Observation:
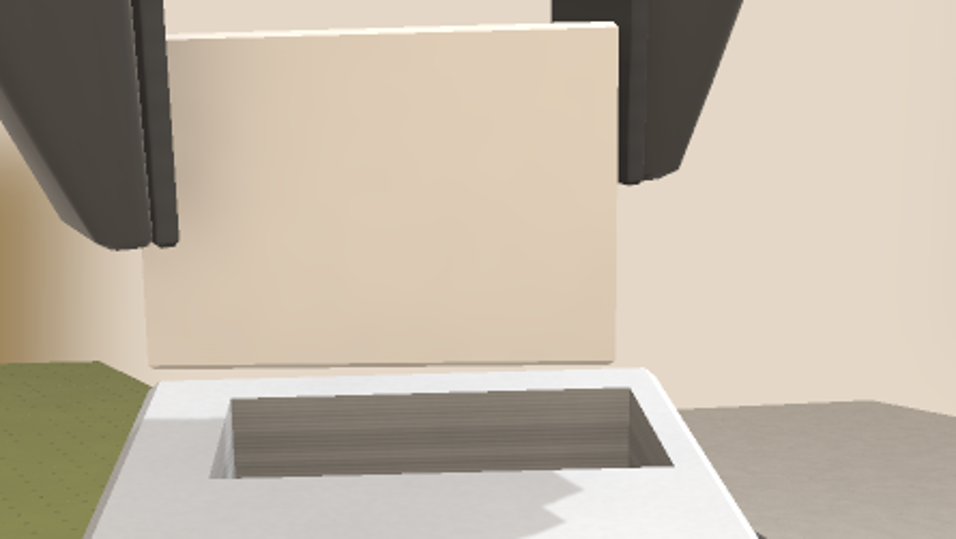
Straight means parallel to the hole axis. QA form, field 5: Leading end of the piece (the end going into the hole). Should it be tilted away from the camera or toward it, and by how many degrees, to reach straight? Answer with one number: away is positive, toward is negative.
5°

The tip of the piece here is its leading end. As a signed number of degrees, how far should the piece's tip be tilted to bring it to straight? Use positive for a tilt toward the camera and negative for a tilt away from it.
-5°

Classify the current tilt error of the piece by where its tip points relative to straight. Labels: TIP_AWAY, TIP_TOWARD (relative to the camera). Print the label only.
TIP_TOWARD

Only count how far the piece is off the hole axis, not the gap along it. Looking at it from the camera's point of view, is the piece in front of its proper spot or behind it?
front

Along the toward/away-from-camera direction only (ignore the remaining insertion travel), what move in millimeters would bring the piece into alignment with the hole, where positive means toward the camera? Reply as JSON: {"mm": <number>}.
{"mm": -2}

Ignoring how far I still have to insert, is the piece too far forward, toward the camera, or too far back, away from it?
It's too far forward.

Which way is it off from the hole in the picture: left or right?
Left

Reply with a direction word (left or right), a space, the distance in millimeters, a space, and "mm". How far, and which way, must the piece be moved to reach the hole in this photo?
right 4 mm

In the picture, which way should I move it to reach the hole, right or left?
right
